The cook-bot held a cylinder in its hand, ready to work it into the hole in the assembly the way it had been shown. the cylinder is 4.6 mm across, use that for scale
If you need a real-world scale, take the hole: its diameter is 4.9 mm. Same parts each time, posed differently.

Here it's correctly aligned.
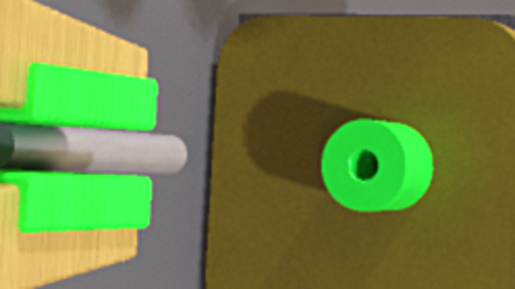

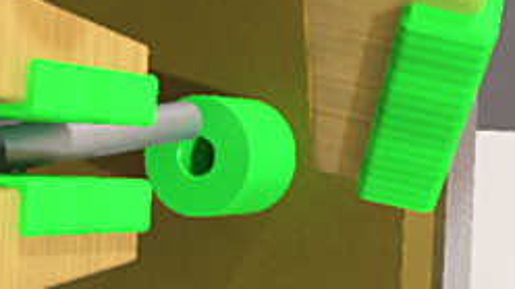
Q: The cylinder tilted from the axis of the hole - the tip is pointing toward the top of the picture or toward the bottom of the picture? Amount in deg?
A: 7° up

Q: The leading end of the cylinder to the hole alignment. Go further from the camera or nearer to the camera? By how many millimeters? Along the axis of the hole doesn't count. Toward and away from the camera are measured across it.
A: 0.5 mm nearer

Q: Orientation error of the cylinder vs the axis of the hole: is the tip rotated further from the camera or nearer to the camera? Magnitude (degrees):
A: 4° nearer

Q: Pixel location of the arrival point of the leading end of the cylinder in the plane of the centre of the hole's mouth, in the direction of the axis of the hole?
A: (193,121)

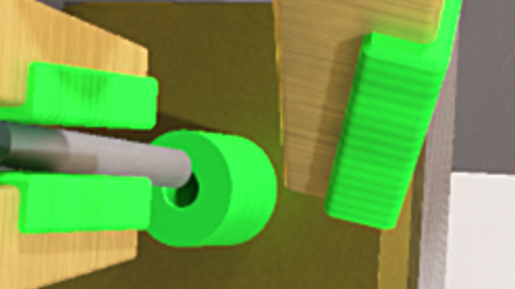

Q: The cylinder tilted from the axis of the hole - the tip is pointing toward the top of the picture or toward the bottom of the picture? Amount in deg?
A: 2° down

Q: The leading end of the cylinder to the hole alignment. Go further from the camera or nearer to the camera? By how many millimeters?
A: 3.3 mm further

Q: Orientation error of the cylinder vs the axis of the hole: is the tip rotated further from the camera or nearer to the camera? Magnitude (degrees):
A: 1° nearer

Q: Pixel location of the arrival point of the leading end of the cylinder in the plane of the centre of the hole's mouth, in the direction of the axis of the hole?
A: (205,170)

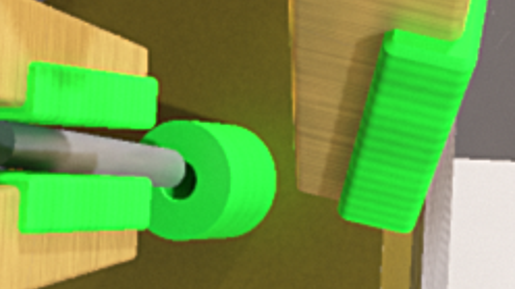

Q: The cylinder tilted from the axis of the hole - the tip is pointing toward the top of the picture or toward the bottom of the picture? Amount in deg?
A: 3° down

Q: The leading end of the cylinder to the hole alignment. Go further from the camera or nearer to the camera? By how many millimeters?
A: 0.2 mm further

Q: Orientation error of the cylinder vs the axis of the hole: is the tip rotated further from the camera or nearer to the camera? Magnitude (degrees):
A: 0°

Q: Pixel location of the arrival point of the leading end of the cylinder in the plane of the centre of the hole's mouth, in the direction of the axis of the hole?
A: (180,169)

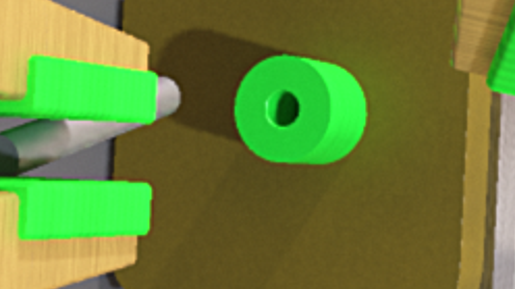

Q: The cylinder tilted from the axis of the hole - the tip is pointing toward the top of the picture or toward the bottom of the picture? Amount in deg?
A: 13° up

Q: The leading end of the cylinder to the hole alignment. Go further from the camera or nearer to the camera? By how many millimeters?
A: 3.3 mm nearer

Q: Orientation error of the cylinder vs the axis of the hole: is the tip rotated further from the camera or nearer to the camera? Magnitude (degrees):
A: 4° further

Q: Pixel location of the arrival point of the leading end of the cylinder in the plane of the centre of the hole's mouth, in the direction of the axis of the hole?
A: (260,108)

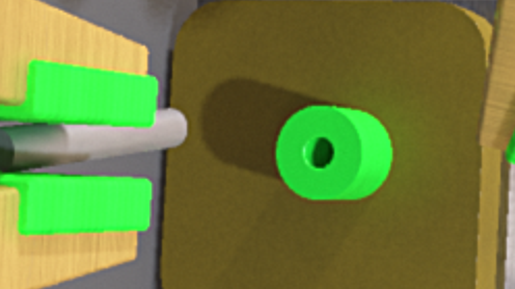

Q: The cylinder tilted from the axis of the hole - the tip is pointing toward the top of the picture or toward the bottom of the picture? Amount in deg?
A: 6° up

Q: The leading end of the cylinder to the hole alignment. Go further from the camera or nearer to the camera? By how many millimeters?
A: 3.5 mm further

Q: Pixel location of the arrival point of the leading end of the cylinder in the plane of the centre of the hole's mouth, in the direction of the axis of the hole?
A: (340,142)

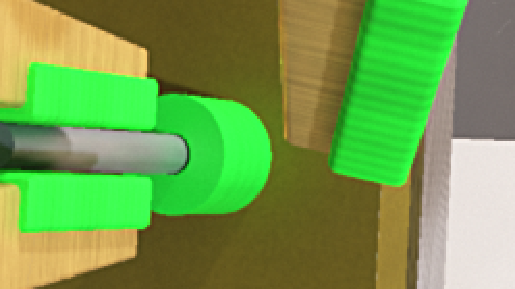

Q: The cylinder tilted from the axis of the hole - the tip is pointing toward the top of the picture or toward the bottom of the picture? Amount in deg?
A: 0°

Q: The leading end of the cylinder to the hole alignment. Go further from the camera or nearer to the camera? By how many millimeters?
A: 0.1 mm nearer

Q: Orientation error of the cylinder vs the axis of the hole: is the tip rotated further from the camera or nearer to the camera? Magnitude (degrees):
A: 0°

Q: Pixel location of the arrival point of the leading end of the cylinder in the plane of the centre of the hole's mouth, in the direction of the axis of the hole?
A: (170,154)

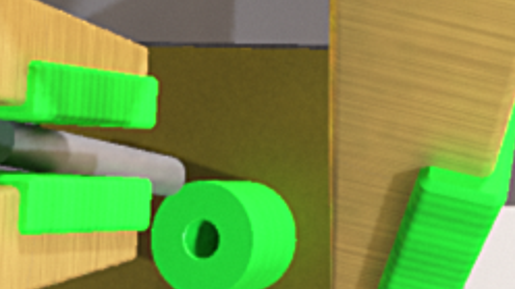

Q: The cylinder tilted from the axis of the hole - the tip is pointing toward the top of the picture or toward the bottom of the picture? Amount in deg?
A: 5° down

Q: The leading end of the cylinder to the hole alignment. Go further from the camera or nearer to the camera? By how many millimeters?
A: 0.5 mm further

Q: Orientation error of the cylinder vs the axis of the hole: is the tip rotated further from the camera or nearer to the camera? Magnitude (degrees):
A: 0°

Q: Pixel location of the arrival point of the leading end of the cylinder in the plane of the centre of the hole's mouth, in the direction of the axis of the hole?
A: (204,177)
